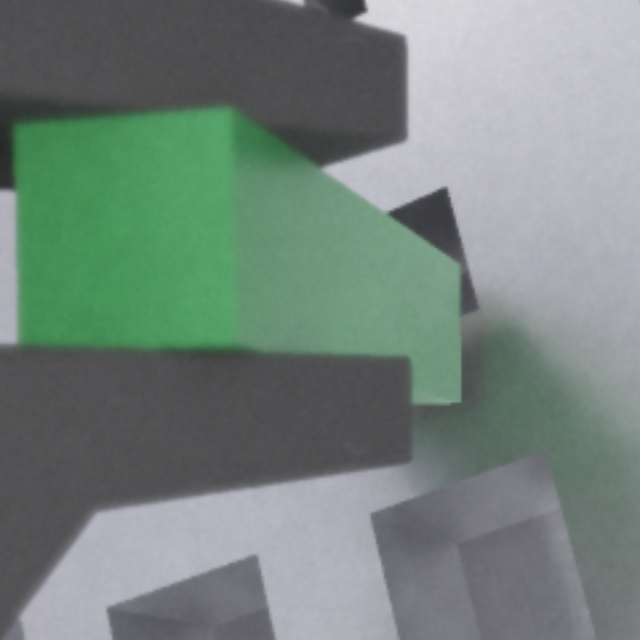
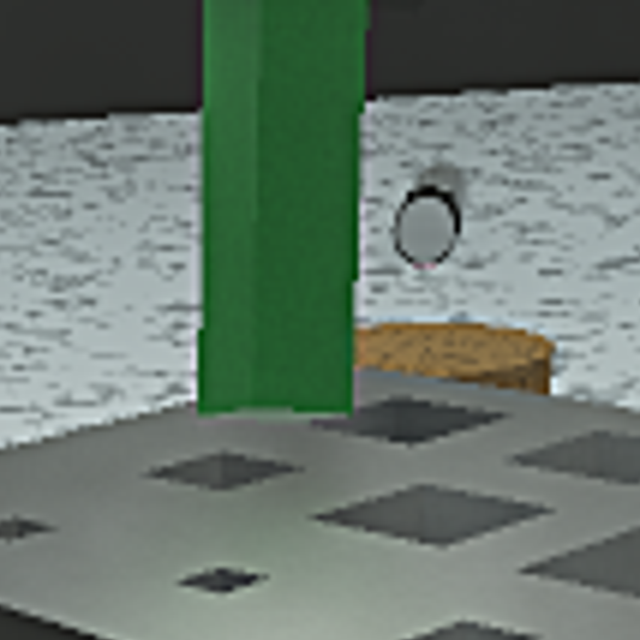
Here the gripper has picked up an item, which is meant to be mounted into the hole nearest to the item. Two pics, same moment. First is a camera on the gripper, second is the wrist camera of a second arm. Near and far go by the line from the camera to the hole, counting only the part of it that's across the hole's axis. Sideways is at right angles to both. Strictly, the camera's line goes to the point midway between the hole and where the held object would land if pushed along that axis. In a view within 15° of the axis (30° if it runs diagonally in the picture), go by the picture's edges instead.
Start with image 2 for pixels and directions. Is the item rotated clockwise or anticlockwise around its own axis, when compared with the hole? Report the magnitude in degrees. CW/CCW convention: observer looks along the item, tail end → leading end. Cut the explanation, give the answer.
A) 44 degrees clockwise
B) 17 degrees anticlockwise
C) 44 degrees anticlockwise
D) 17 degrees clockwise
D
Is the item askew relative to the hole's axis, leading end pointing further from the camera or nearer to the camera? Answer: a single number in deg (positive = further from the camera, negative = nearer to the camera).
-16
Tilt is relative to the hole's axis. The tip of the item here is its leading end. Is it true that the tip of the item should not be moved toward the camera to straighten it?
Yes
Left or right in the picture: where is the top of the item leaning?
Right
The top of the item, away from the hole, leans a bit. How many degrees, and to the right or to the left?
2° to the right
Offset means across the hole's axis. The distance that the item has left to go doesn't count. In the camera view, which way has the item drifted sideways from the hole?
To the right
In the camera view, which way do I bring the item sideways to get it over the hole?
To the left
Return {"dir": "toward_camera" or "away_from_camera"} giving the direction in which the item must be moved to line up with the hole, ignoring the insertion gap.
{"dir": "toward_camera"}
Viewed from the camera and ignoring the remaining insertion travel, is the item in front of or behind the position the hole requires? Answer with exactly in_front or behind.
behind
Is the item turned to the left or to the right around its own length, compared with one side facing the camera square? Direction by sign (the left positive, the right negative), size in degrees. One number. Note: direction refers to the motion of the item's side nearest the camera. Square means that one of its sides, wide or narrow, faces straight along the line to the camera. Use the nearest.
-29
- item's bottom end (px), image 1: [392, 336]
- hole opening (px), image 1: [402, 272]
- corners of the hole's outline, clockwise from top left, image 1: [329, 237], [446, 185], [479, 309], [358, 357]
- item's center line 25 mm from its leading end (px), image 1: [303, 301]
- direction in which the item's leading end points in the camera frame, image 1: [0.28, -0.01, 0.96]
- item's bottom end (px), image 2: [274, 415]
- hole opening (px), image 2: [222, 470]
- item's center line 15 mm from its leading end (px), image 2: [279, 224]
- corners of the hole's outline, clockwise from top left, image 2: [139, 474], [222, 451], [304, 467], [222, 491]
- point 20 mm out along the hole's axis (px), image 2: [216, 214]
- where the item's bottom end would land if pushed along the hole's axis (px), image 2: [274, 458]
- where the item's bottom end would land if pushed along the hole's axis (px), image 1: [412, 347]
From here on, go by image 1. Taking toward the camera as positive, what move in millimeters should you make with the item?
-4.1 mm
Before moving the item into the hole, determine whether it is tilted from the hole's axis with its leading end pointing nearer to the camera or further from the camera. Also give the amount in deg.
16 degrees further
